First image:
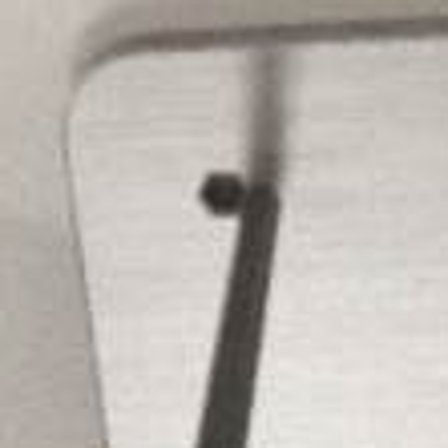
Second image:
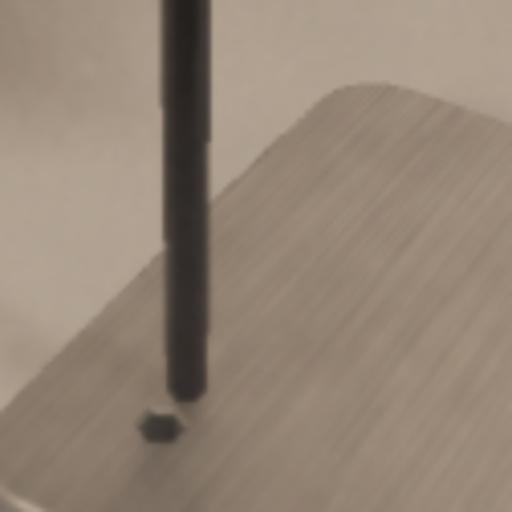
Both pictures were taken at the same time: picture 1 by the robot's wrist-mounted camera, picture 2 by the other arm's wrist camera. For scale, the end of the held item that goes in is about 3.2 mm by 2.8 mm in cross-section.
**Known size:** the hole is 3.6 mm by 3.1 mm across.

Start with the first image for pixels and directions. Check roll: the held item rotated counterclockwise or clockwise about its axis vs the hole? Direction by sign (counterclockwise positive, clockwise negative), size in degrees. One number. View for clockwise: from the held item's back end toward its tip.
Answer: 0.0
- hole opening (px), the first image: x=223, y=194
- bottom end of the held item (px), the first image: x=262, y=201
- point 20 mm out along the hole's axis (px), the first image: x=202, y=287
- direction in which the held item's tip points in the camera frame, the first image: [0.00, -0.50, 0.86]
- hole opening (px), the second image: x=161, y=424
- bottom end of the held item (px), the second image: x=186, y=391
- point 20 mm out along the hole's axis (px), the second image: x=156, y=217
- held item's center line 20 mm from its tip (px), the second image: x=186, y=182
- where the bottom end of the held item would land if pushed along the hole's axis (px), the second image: x=187, y=401
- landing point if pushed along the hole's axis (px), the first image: x=263, y=196
